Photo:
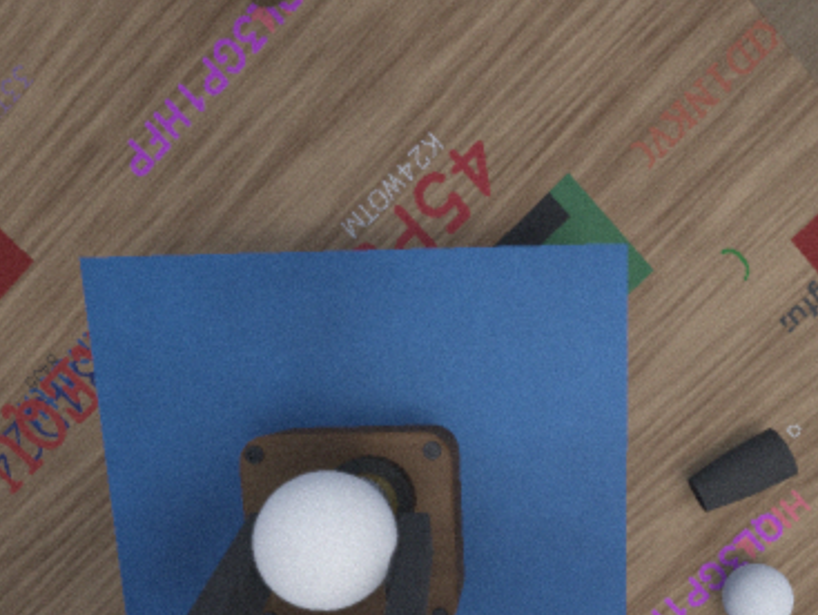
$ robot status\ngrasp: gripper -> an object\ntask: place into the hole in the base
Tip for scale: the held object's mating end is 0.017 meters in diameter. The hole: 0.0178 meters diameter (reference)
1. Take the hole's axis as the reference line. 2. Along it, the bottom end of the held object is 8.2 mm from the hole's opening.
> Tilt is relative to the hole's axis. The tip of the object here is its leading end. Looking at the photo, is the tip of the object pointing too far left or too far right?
It's pointing too far left.
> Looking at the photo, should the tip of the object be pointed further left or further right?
It should be pointed further right.
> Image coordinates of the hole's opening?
[366, 503]
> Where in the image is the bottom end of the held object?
[360, 506]
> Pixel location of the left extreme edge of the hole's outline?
[336, 503]
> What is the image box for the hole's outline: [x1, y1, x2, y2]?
[336, 473, 397, 533]
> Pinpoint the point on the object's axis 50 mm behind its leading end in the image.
[309, 557]
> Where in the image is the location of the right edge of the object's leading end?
[388, 506]
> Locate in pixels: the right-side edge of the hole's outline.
[397, 503]
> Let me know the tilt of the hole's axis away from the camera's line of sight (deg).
18°
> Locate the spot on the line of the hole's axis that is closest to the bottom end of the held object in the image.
[359, 509]
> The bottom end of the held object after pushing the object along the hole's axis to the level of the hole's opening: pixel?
[367, 500]
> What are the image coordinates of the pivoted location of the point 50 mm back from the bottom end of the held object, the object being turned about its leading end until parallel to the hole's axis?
[299, 558]
